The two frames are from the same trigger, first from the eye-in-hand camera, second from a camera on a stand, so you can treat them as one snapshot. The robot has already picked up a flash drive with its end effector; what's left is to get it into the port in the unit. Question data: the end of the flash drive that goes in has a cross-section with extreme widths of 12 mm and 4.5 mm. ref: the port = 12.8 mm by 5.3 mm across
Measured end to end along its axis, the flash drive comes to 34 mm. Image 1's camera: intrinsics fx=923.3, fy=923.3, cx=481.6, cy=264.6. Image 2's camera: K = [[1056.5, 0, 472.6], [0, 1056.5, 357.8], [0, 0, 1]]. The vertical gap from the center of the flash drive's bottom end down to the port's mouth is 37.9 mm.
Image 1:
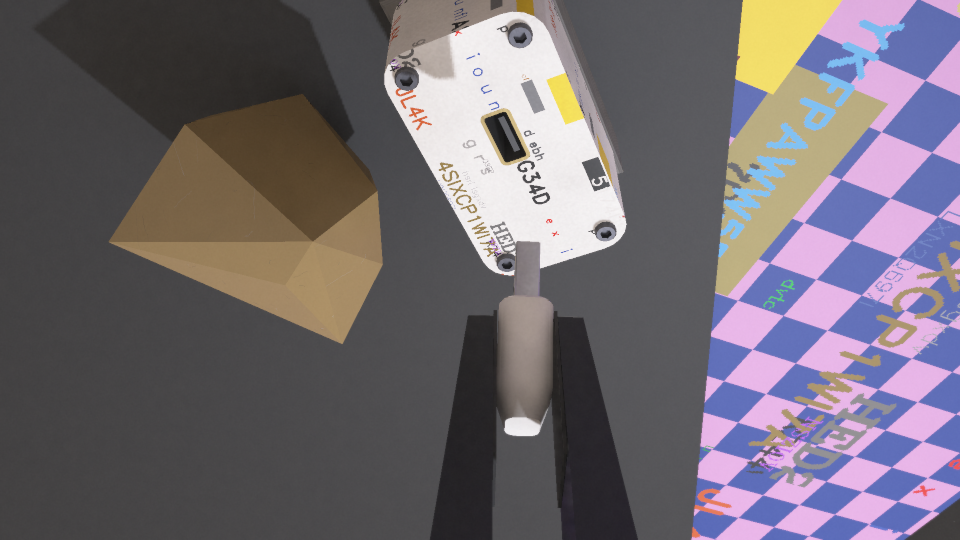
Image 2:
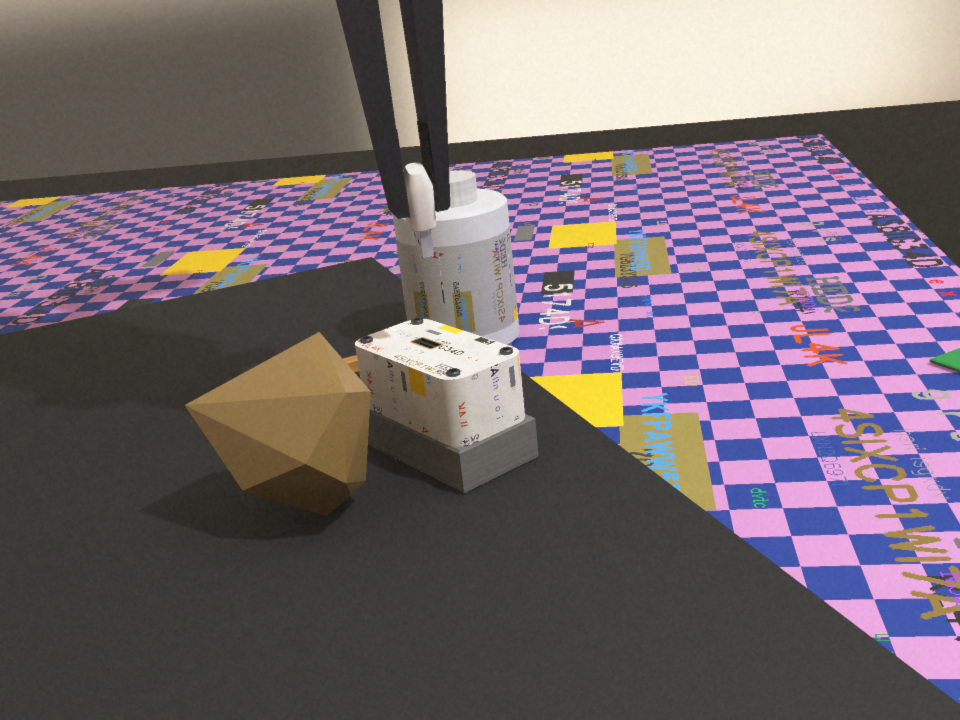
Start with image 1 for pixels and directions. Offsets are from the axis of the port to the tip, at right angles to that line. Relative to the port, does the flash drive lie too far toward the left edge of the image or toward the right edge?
It lies too far toward the right edge.

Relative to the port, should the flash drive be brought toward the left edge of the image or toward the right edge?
It should be brought toward the left edge.

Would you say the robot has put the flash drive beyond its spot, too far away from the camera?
Yes

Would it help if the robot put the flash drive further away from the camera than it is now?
No

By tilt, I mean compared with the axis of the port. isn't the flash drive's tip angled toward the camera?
yes

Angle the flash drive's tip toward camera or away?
away

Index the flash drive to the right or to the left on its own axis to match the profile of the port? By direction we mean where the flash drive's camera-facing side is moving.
left

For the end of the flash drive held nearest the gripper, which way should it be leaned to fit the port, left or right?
right

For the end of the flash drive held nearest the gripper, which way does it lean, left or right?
left
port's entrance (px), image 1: (505, 137)
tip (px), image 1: (526, 257)
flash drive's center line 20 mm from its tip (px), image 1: (524, 351)
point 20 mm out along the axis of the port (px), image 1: (507, 192)
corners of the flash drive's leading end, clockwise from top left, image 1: (516, 239), (540, 240), (536, 273), (514, 272)
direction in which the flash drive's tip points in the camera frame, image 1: [0.05, -0.85, 0.52]
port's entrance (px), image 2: (426, 343)
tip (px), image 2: (424, 249)
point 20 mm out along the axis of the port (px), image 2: (420, 294)
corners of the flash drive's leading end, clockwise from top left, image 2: (414, 242), (425, 240), (434, 256), (422, 258)
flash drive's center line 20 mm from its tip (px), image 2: (418, 203)
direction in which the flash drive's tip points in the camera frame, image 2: [0.06, 0.78, 0.62]
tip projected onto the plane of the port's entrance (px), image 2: (435, 342)
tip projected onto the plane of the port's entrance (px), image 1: (520, 144)
